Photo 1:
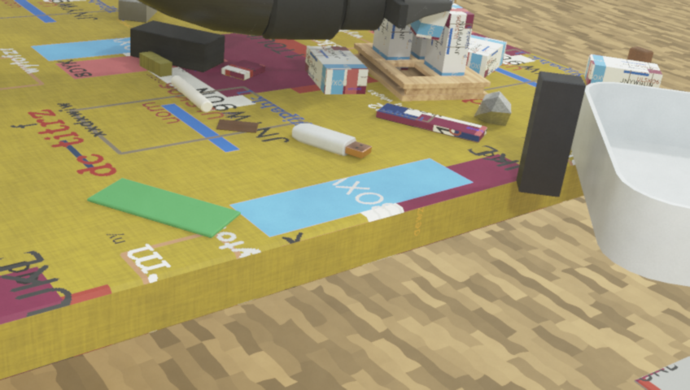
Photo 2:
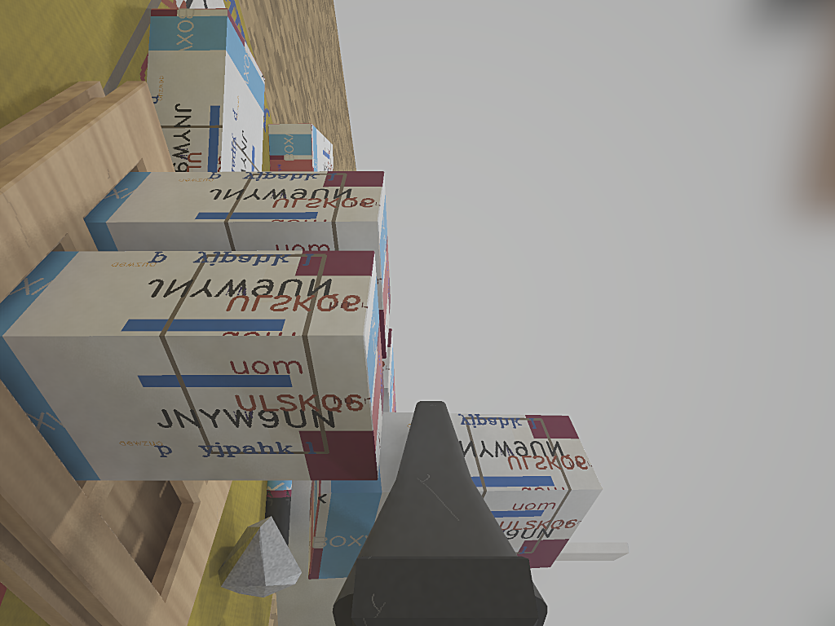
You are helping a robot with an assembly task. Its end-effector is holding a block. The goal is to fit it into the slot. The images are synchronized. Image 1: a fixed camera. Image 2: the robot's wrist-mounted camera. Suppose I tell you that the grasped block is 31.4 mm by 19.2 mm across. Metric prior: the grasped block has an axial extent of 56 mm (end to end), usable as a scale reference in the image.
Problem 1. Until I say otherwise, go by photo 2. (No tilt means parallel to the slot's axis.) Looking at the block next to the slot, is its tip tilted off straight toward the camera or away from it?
Its tip is tilted off toward the camera.
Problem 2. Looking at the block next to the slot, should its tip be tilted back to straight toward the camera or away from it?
Its tip should be tilted back away from the camera.
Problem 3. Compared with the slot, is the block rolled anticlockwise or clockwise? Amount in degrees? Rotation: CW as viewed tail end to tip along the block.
2° clockwise
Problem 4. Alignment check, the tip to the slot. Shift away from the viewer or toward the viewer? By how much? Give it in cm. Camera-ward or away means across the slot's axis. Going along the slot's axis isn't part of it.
0.12 cm toward
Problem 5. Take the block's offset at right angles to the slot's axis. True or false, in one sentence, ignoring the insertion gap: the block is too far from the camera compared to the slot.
True, it is too far from the camera.
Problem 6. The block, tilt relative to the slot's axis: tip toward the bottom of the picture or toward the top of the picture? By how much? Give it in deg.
1° down
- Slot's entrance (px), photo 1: [411, 68]
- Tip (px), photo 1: [419, 28]
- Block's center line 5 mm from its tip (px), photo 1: [422, 22]
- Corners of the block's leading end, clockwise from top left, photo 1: [401, 17], [423, 21], [438, 40], [415, 36]
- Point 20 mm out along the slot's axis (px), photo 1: [414, 43]
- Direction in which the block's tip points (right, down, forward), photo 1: [-0.29, 0.79, 0.53]
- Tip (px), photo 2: [313, 496]
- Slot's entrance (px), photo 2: [159, 506]
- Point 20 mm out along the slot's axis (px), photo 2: [256, 506]
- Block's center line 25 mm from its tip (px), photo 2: [429, 494]
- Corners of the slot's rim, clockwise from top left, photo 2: [153, 413], [198, 503], [165, 595], [104, 511]
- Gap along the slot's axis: 3.13 cm
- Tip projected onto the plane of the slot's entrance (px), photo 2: [163, 496]
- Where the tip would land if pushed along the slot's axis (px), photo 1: [414, 68]
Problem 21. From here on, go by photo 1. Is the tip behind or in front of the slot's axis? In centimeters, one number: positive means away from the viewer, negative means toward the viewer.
0.10
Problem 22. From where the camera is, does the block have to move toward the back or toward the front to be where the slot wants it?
front
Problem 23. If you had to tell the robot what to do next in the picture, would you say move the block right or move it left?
I'd say move it left.
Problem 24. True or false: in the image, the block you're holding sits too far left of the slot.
False
